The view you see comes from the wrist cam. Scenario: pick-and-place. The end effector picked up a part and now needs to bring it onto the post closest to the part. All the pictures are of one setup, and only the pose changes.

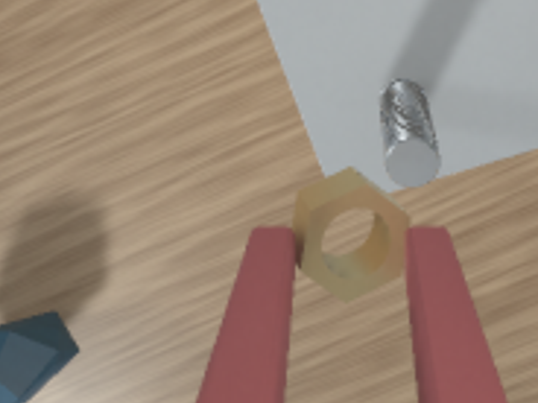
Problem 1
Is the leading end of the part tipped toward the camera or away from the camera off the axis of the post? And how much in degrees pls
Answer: away, 9 deg
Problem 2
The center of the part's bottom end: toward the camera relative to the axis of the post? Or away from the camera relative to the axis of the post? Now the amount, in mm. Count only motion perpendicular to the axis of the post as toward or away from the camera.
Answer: away, 1.3 mm
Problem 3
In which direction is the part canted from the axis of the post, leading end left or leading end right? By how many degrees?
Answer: left, 17 deg
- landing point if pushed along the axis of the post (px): [341, 175]
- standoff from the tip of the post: 14.6 mm

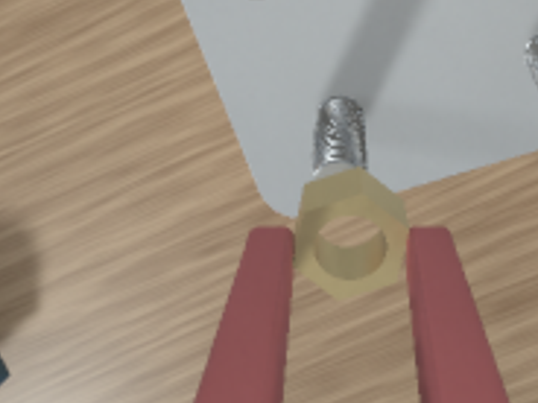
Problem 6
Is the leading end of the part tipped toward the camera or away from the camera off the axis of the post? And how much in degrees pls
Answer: 0 deg
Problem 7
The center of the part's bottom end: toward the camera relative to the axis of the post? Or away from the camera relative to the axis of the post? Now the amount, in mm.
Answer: away, 0.5 mm
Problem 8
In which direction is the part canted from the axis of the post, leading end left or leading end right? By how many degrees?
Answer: left, 2 deg
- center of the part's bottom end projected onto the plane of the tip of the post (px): [348, 190]
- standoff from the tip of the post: 8.1 mm

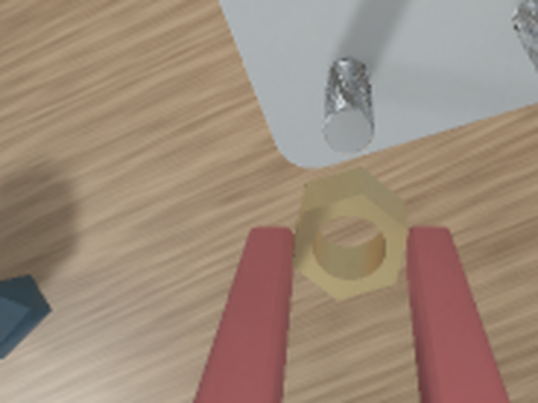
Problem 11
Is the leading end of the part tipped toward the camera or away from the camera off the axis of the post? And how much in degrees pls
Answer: 0 deg
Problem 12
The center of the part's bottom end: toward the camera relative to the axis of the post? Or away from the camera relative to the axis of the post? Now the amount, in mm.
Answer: 0.0 mm
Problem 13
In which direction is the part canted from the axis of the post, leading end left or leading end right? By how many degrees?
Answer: 0 deg
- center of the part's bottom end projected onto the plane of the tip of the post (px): [348, 131]
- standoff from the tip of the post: 29.4 mm

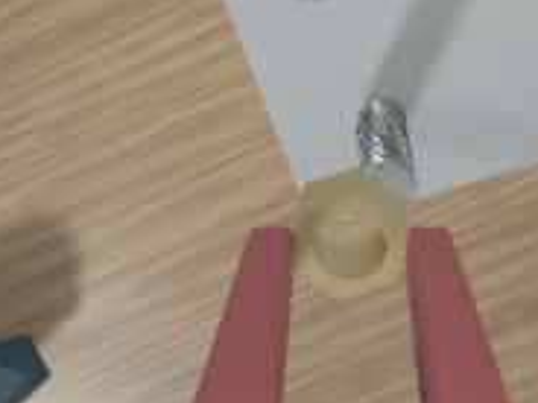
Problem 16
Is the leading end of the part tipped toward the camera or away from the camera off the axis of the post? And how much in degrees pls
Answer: toward, 1 deg
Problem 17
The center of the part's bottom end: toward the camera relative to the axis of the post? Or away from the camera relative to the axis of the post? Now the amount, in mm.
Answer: toward, 0.6 mm
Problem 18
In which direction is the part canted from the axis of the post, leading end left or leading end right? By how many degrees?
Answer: left, 1 deg
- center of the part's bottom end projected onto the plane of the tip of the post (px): [348, 185]
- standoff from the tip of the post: 9.4 mm

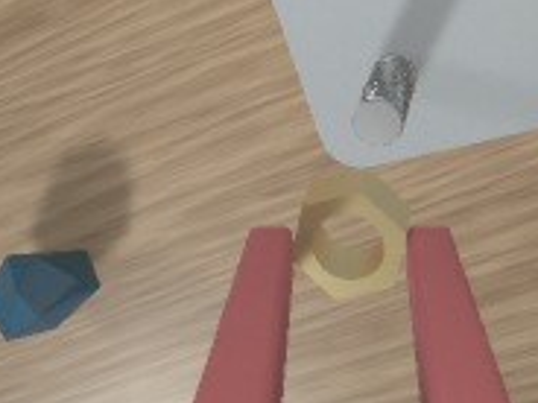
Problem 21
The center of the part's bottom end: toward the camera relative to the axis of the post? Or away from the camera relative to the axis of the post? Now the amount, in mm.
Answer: away, 4.7 mm
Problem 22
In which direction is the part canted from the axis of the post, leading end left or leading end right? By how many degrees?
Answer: left, 2 deg
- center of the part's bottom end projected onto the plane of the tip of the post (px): [378, 147]
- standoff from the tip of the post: 26.2 mm

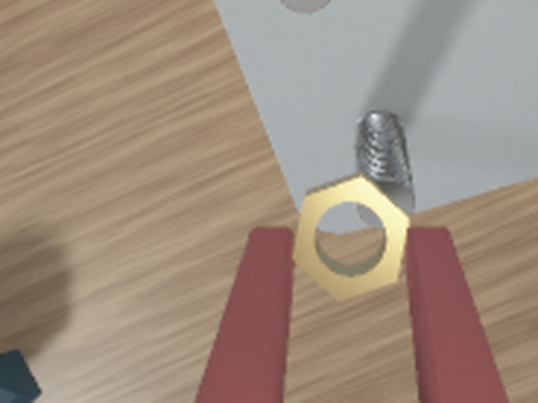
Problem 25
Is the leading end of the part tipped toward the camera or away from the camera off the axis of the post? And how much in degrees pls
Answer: away, 23 deg
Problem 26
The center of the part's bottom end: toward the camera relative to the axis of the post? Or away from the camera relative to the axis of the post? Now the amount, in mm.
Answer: away, 1.3 mm
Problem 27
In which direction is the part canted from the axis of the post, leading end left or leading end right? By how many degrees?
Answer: left, 1 deg
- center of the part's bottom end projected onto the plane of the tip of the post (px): [350, 213]
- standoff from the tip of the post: 4.5 mm

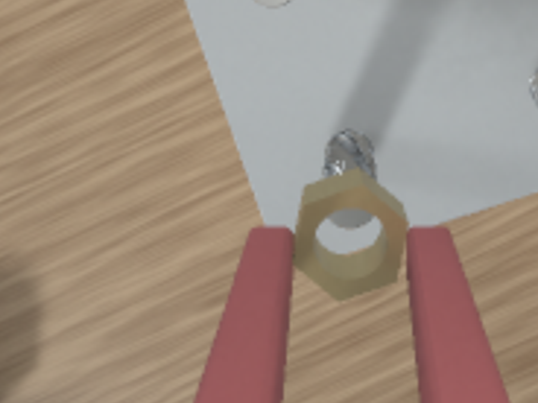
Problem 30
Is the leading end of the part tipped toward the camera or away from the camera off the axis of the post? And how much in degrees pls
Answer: 0 deg
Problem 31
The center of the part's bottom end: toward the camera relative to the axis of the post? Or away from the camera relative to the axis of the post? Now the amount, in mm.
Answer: away, 0.2 mm
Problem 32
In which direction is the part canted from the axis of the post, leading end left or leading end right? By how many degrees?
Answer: left, 3 deg
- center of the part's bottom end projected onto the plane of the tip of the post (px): [347, 202]
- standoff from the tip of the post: 8.2 mm

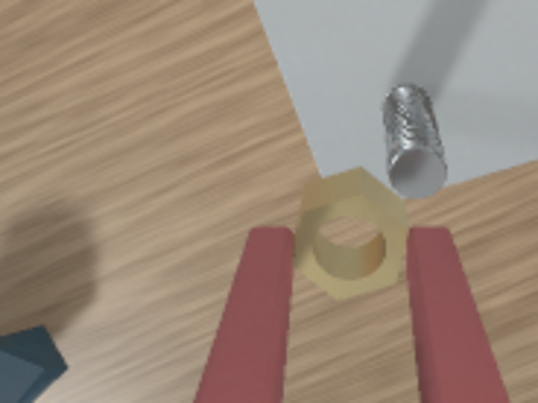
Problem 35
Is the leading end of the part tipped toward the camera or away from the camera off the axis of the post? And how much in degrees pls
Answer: 0 deg
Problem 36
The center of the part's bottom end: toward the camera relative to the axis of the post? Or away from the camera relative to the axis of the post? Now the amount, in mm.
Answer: away, 2.9 mm
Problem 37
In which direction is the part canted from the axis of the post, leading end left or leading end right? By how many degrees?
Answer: 0 deg
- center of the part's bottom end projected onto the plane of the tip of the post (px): [349, 195]
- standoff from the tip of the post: 6.5 mm
